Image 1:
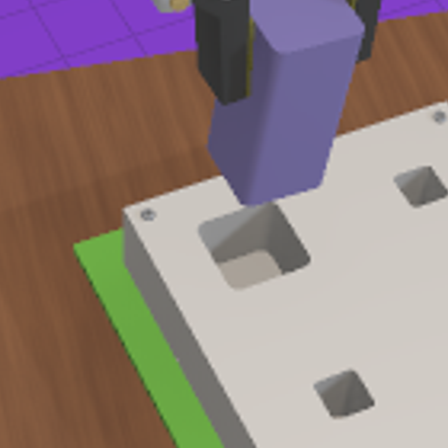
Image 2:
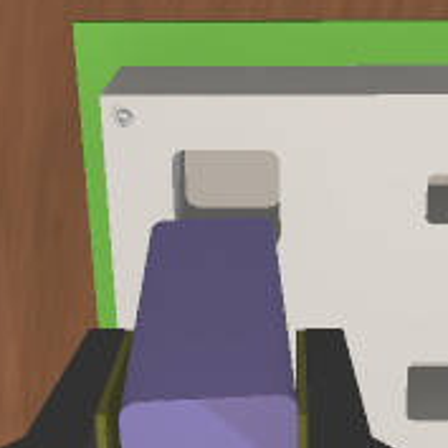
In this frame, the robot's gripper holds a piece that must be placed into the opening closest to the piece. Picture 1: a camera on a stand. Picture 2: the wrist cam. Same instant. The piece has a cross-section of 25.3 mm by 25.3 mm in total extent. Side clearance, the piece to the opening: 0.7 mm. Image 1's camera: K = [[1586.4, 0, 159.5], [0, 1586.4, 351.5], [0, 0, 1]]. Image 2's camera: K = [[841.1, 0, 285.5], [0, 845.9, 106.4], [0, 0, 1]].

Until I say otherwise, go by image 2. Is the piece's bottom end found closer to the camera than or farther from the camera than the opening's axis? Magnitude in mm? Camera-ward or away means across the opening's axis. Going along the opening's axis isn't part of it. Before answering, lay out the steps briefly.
Image 2: leading end at [214, 273], opening at [226, 200]
Image 1: leading end at [264, 164], opening at [253, 244]
Let g be the gap along the axis, d the offset away from image 2's camera, and s the offset to the right in image 2
s ≈ -0.1 mm
In image 2 it looks 15.4 mm out along the axis: 0.42 g + 0.91 d = 15.4
In image 1 it looks 22.1 mm out along the axis: 0.61 g - 0.73 d + 0.3 s = 22.1
Solving: g = 36.4 mm, d = 0.1 mm
Answer: farther, 0.1 mm

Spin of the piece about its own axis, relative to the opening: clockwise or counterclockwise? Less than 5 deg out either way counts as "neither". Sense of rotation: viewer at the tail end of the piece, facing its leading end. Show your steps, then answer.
Across its leading end, its midline runs from [153, 276] to [274, 271]
Matched to the opening, that would run from [153, 276] to [274, 271]
So it's rolled about 0°
Answer: neither
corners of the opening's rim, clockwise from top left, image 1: [193, 225], [273, 198], [314, 263], [232, 292]
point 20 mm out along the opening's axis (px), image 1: [259, 201]
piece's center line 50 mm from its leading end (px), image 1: [295, 29]
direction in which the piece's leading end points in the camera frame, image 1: [-0.10, 0.57, 0.81]
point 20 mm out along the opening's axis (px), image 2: [220, 237]
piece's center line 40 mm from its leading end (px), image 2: [212, 397]
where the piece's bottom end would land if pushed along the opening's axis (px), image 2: [226, 200]
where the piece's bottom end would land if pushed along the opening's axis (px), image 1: [253, 244]
